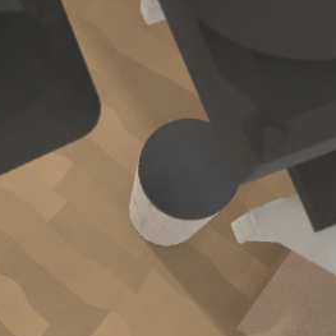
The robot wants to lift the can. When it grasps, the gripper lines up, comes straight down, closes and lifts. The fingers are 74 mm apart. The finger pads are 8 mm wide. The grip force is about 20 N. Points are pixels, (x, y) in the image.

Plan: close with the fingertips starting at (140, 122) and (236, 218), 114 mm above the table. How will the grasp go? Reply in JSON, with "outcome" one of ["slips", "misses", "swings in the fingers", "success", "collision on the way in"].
{"outcome": "success"}
